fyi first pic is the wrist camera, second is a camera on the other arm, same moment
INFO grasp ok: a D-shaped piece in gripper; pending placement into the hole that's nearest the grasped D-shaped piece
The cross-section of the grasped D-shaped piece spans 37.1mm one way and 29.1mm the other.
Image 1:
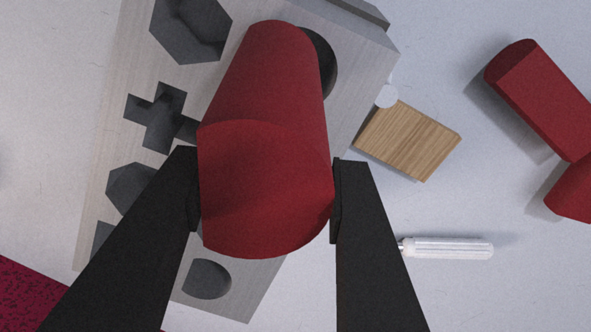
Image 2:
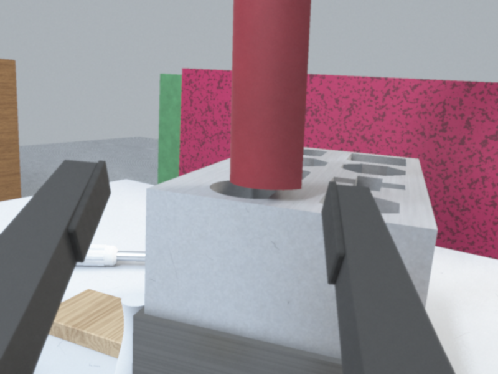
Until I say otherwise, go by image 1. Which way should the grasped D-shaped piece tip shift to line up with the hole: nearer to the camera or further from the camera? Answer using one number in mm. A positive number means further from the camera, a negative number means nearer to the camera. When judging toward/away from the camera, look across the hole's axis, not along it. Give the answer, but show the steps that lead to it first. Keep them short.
Image 1: tip at (273, 65), hole at (294, 71)
Image 2: tip at (272, 181), hole at (252, 188)
Let g be the gap along the axis, d the offset away from image 1's camera, and s the offset to the right in image 1
s ≈ -8.9 mm
In image 1 it looks -0.7 mm out along the axis: 0.29 g + 0.95 d + 0.08 s = -0.7
In image 2 it looks 3.7 mm out along the axis: 0.98 g + 0.21 d + 0.03 s = 3.7
Solving: g = 4.3 mm, d = -1.3 mm
Answer: 1.3

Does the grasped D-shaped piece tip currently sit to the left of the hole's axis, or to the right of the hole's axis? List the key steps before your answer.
Tip at (273, 65), hole at (294, 71)
Gap along the axis ≈ 4.4 mm
Pushed straight in, it lands at (274, 62)
Its miss has a component of 20.7 px to the left
Scale that way ≈ 2.34 px/mm
Offset = 20.7 / 2.34 = 8.8 mm
Answer: Left

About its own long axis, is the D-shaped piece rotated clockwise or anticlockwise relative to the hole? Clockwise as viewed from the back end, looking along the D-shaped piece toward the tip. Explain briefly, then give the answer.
Across its tip, its midline runs from (239, 63) to (308, 68)
Matched to the hole, that would run from (241, 51) to (305, 79)
So it's rolled about 19° anticlockwise
Answer: Anticlockwise

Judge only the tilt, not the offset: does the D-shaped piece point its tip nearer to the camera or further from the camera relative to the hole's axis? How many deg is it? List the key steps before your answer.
If it were straight, the D-shaped piece would be seen about 17° from end-on
It's seen about 18° from end-on
Its back end leans 18 - 17 = 1° further from the camera, so its tip points nearer to the camera
Answer: Nearer, 1°

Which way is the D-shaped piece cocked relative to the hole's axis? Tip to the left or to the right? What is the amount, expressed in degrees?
Left, 2°

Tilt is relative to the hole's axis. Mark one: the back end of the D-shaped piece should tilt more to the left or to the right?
left
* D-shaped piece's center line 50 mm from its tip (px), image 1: (264, 115)
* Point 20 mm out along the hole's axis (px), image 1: (291, 86)
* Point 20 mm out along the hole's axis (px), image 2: (255, 143)
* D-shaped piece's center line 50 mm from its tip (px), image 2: (277, 61)
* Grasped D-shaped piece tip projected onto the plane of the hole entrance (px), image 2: (271, 191)

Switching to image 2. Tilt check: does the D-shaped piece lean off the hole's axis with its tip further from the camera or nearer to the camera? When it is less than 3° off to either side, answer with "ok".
ok
